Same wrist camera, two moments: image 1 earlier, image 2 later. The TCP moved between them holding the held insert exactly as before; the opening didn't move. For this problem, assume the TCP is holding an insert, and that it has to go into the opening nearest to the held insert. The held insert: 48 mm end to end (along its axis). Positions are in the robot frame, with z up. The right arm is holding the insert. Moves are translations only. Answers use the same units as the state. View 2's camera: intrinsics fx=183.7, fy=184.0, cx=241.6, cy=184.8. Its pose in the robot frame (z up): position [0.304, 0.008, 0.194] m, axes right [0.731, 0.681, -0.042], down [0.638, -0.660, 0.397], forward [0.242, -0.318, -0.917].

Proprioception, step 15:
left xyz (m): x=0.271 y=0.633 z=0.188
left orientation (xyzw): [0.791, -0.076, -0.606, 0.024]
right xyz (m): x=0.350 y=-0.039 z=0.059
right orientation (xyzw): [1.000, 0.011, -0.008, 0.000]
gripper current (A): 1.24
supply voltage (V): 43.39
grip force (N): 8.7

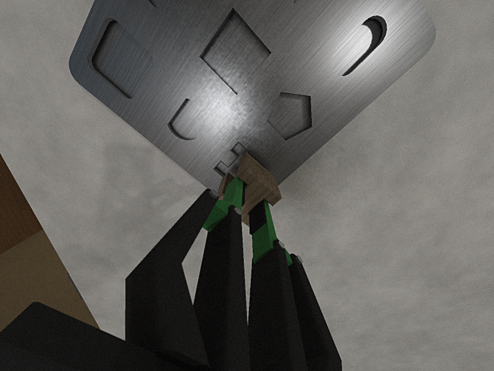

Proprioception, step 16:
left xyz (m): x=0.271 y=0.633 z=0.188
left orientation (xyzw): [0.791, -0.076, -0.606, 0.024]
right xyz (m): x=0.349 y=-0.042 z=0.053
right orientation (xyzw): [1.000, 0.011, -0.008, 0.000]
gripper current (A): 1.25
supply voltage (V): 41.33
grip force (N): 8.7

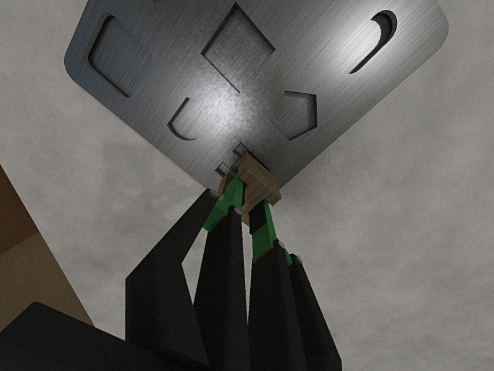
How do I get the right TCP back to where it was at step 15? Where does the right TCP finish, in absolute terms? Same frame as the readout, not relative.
x=0.350 y=-0.039 z=0.059
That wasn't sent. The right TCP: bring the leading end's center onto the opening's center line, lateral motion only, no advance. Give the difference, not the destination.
x=-0.008 y=0.000 z=0.000
